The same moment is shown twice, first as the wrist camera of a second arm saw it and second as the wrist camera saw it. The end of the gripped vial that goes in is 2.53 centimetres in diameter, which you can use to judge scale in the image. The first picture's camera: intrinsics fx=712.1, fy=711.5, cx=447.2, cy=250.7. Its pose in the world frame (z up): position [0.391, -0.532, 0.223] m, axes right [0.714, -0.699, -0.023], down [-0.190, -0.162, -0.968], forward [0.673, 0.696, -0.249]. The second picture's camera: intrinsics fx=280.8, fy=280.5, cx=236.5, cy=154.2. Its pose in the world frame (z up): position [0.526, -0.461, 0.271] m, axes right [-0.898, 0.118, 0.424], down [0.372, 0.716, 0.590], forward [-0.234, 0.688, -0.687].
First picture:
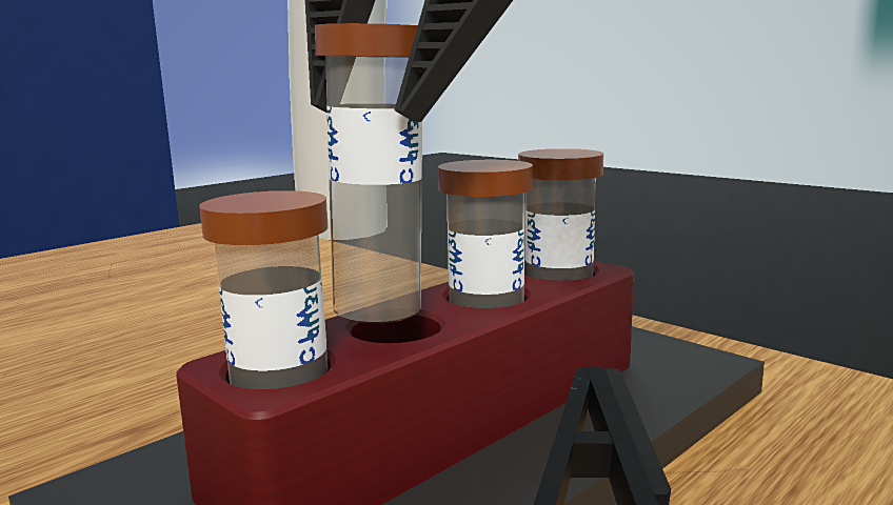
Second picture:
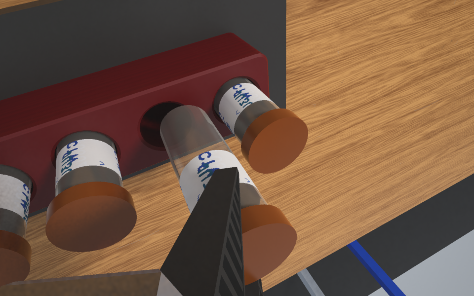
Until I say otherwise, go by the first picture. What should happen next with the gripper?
Swing the gripped vial's tail end 2° left, pivoting on its tip. Shift the gripped vial 5.2 mm right and 6.0 mm to the far side. Then guide it straight in.
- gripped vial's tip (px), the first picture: (377, 309)
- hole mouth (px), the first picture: (395, 324)
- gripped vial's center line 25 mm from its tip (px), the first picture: (376, 225)
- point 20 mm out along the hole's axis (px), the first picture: (392, 260)
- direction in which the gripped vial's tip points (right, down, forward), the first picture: [-0.01, 0.97, 0.25]
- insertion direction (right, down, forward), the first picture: [0.02, 0.97, 0.25]
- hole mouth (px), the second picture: (167, 127)
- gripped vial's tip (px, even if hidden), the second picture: (185, 127)
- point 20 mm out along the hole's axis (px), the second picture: (178, 149)
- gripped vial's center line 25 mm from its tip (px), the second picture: (200, 156)
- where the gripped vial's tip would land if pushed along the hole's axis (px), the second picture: (181, 120)
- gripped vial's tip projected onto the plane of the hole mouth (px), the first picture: (378, 332)
